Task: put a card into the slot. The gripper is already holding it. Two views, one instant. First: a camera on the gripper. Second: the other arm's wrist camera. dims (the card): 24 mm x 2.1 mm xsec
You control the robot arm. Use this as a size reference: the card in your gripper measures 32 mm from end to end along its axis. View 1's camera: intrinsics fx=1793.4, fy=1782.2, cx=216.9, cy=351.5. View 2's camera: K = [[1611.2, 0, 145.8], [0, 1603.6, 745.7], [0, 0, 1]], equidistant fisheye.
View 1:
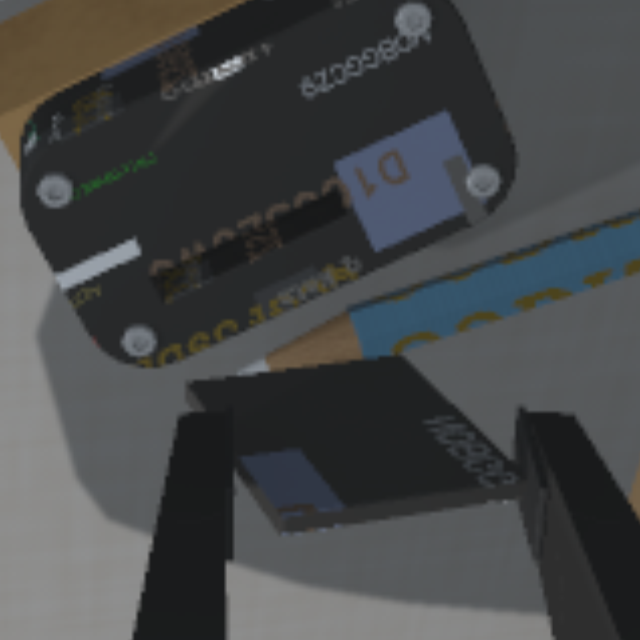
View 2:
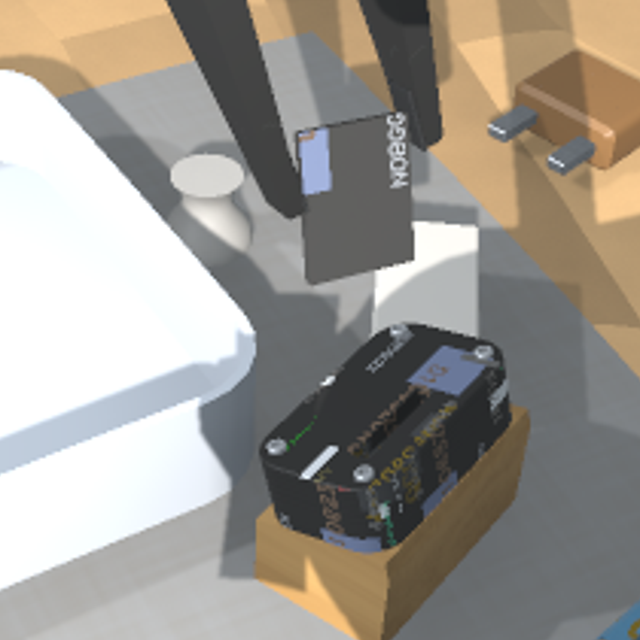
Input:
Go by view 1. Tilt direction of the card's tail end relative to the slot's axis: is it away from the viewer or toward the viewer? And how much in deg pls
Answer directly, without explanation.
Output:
Toward, 1°
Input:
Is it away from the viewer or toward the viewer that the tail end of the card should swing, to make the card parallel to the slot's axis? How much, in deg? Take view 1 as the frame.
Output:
Away, 1°
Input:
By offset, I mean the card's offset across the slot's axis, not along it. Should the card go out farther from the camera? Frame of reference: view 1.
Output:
Yes
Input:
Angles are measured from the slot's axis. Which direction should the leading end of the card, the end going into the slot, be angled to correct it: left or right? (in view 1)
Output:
right
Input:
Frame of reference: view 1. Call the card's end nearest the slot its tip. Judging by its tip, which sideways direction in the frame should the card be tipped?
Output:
Right
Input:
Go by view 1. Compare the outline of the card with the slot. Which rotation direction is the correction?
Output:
Counterclockwise
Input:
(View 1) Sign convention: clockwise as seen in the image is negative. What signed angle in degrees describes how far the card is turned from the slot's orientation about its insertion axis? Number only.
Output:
-25
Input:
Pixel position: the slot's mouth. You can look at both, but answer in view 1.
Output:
(250, 246)
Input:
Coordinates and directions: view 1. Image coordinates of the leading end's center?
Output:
(294, 376)
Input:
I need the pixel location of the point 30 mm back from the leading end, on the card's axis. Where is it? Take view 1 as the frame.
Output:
(399, 497)
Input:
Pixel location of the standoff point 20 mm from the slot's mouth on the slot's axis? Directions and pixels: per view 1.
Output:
(270, 314)
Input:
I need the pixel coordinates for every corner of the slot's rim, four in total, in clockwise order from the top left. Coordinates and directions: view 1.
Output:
(152, 277), (338, 190), (349, 215), (164, 301)
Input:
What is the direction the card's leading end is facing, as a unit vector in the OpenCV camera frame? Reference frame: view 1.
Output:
[-0.28, -0.36, 0.89]
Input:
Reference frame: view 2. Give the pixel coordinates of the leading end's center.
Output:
(361, 271)
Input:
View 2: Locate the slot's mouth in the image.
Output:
(392, 421)
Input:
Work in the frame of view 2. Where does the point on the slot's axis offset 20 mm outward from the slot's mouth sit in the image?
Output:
(377, 345)
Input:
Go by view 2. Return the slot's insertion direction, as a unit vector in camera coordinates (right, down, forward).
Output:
[0.25, 0.66, 0.71]
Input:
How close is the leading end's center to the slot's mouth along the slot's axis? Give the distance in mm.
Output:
38 mm
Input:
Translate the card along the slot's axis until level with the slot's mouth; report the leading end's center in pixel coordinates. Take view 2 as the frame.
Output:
(391, 418)
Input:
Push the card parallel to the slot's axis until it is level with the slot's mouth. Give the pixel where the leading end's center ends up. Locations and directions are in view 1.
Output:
(252, 238)
